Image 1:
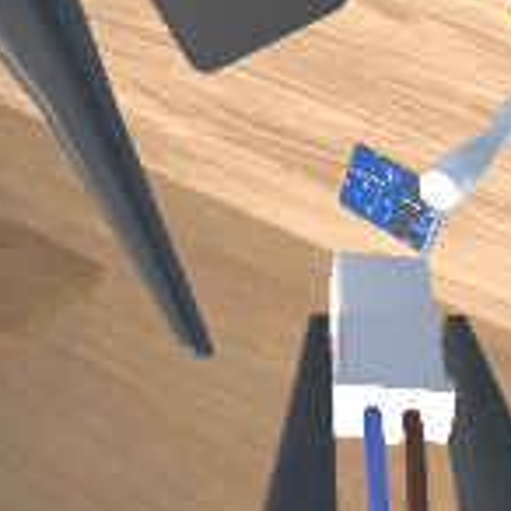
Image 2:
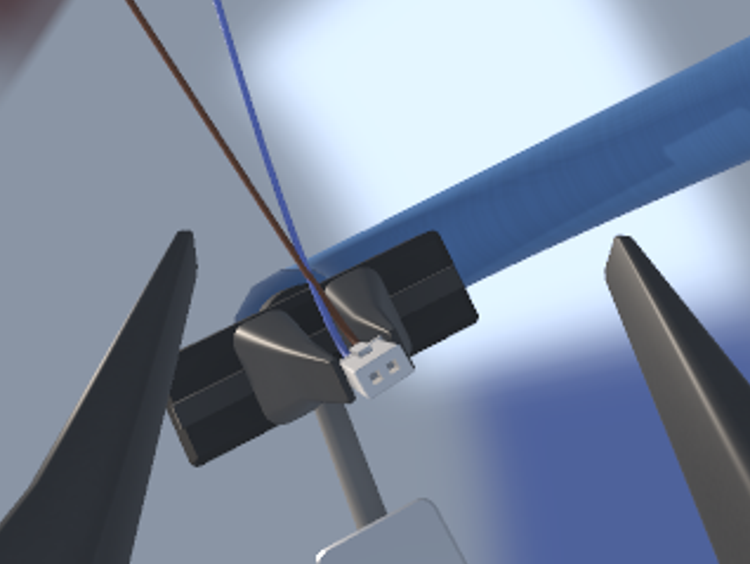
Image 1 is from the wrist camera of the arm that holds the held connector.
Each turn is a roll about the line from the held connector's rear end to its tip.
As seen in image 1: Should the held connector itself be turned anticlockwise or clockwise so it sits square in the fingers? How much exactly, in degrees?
Anticlockwise, 5 deg
